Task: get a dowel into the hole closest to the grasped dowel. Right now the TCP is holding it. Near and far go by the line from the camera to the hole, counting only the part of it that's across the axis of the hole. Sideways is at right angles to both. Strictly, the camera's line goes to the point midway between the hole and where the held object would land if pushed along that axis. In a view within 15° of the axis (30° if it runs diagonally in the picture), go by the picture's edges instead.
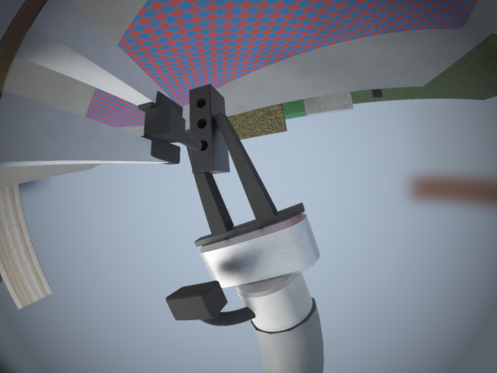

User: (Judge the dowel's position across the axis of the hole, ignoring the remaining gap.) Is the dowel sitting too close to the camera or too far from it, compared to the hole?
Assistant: Too close

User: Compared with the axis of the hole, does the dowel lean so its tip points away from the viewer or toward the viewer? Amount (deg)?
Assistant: Away, 16.7°

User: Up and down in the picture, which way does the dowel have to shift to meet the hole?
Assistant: Up
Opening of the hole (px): [202, 145]
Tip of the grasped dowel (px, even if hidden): [197, 145]
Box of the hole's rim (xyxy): [198, 139, 208, 151]
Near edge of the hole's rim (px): [207, 147]
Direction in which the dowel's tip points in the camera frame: [-0.04, -0.07, 1.00]
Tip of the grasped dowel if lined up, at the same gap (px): [193, 142]
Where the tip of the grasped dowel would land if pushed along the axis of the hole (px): [206, 149]
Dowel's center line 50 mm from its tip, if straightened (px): [155, 133]
